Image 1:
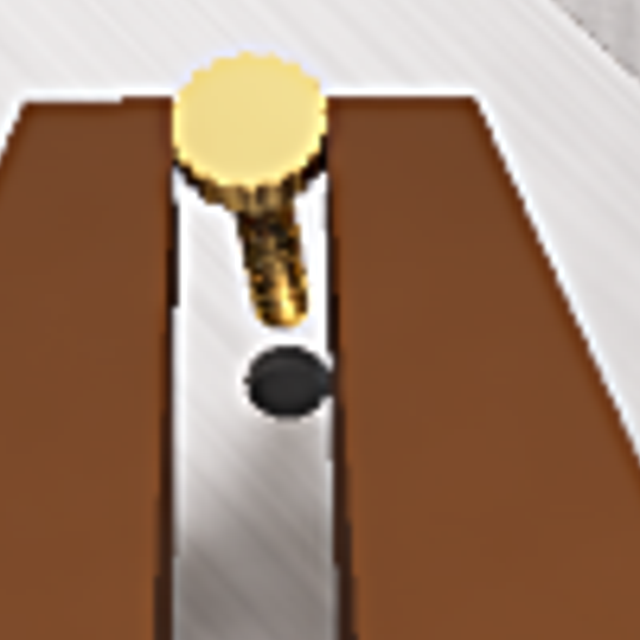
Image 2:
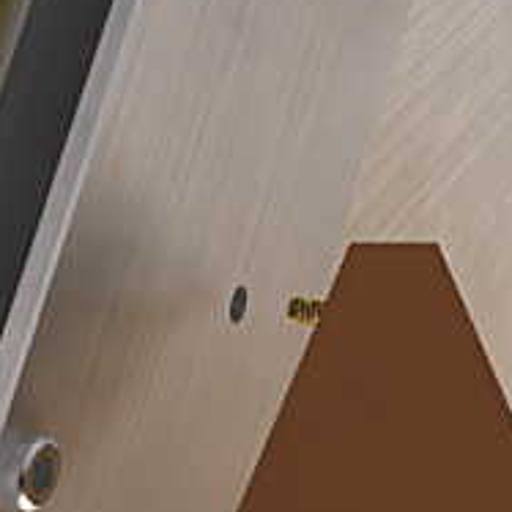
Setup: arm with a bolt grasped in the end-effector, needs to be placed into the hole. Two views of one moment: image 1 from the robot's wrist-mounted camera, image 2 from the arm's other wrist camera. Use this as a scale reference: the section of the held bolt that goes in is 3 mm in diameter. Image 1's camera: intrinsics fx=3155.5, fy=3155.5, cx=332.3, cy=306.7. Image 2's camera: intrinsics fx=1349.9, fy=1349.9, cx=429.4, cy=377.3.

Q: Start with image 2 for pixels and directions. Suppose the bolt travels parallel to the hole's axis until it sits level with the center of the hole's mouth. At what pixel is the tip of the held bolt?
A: (241, 298)
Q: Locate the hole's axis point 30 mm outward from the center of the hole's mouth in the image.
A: (501, 361)
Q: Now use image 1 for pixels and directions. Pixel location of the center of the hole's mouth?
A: (287, 381)
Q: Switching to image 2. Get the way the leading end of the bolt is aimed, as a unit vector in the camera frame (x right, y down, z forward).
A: [-0.94, -0.14, 0.32]
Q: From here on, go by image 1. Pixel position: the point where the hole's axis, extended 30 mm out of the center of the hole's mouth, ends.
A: (291, 31)
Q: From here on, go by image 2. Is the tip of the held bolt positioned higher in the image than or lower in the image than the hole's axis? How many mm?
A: higher, 0.8 mm
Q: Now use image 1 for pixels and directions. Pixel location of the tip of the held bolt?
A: (282, 305)
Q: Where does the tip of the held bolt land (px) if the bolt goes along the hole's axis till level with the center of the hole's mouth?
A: (281, 367)
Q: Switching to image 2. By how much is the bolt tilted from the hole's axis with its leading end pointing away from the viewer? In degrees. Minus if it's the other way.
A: 4
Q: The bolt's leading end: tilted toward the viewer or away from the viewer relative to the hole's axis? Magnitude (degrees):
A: away, 4 deg
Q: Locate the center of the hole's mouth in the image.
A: (238, 304)
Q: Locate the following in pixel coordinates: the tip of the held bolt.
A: (292, 309)
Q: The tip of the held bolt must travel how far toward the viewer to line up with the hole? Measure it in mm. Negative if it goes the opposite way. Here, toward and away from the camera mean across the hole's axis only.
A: 0.5
